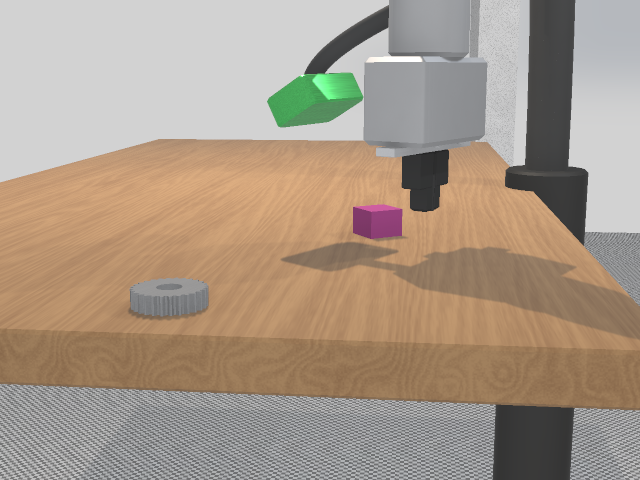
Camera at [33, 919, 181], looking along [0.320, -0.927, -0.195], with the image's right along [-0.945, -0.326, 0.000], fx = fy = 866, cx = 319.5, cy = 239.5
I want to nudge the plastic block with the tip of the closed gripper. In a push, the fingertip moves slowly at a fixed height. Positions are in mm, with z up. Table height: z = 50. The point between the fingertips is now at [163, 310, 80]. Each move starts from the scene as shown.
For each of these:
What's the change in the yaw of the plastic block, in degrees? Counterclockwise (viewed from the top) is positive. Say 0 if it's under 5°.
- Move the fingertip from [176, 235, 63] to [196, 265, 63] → -47
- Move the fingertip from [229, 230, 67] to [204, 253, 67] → -41
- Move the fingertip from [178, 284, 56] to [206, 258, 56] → 26
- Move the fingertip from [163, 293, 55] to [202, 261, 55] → 26
